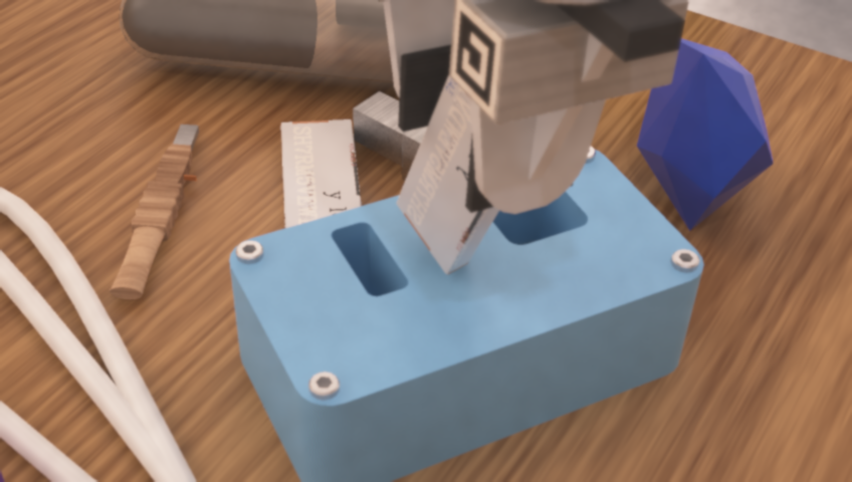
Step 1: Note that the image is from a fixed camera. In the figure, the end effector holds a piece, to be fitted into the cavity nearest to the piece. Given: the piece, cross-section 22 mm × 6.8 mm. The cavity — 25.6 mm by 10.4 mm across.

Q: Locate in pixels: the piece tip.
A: (432, 232)

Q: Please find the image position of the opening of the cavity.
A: (368, 258)

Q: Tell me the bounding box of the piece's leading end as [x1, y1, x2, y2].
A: [395, 191, 469, 276]

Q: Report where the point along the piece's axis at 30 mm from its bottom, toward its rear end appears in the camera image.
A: (462, 172)

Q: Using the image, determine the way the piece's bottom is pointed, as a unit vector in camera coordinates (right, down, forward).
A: [-0.21, 0.43, 0.88]

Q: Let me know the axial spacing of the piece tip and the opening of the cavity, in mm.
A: 5 mm

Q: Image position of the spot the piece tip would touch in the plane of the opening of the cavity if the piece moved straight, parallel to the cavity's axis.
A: (431, 247)

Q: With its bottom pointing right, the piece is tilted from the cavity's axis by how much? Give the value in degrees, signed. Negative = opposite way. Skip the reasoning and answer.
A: -11

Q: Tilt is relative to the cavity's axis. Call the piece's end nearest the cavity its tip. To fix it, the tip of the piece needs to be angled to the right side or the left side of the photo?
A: It needs to be angled to the right side.

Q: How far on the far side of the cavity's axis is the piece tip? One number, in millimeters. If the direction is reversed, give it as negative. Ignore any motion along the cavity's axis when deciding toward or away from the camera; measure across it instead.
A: +4

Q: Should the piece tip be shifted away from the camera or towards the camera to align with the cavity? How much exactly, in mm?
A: towards, 4 mm

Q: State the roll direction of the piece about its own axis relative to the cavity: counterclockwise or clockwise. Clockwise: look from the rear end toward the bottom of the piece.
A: counterclockwise

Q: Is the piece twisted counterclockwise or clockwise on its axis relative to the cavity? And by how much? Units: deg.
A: counterclockwise, 11°

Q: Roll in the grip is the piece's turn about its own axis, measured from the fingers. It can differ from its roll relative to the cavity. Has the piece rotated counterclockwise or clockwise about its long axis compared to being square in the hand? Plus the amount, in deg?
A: counterclockwise, 11°

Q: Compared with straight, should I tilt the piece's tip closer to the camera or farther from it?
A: Closer to the camera.

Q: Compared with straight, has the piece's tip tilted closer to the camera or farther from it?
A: Farther from the camera.
